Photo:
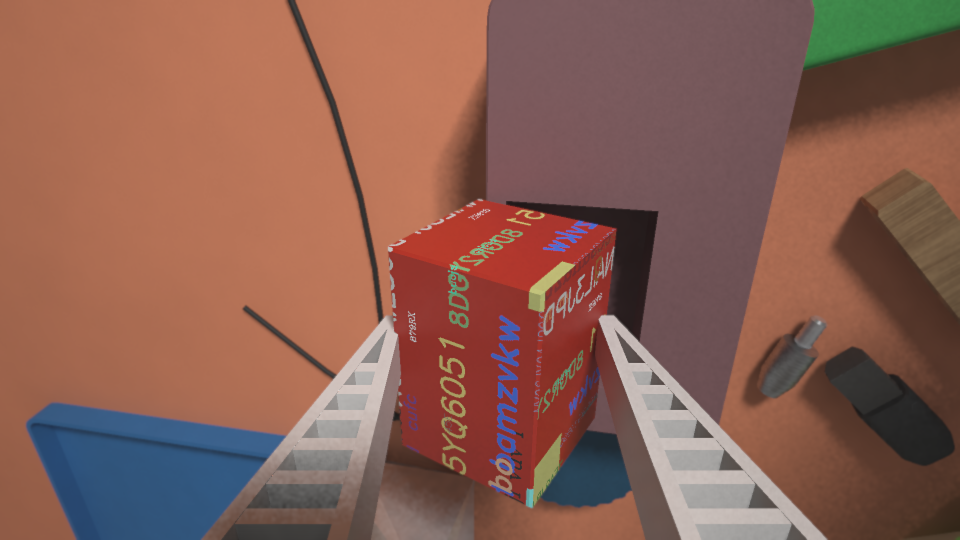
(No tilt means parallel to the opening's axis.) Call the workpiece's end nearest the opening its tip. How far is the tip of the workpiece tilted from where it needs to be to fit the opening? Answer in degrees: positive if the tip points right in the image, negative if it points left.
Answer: +21°

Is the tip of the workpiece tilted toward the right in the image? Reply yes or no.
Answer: yes

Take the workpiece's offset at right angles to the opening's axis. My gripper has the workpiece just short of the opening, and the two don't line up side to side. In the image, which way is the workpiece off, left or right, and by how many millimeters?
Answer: Left, 8.5 mm
